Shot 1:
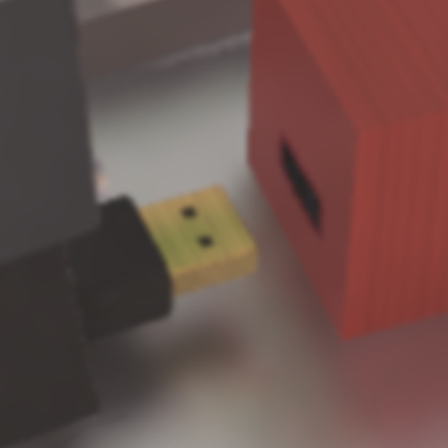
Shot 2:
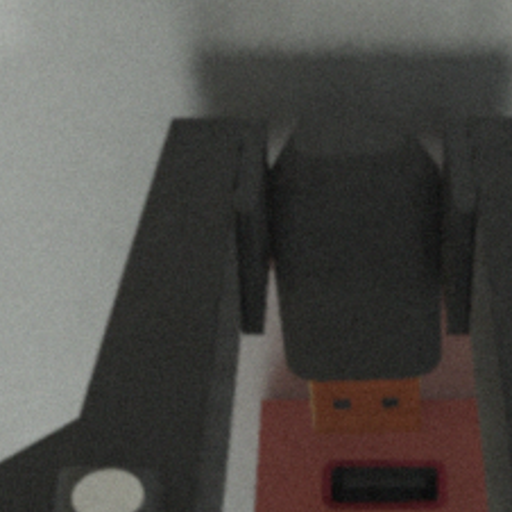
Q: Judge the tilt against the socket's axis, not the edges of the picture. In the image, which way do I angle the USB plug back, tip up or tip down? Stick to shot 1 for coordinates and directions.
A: Tip down
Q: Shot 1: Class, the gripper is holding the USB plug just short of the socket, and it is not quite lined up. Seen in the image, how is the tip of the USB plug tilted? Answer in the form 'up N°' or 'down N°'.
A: up 2.1°
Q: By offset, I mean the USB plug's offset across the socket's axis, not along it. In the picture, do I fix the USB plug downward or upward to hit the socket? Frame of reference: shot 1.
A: Fix it upward in the picture.
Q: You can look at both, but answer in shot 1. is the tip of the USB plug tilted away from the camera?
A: yes
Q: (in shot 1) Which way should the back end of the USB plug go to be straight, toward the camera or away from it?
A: Away from the camera, by 1.6°.
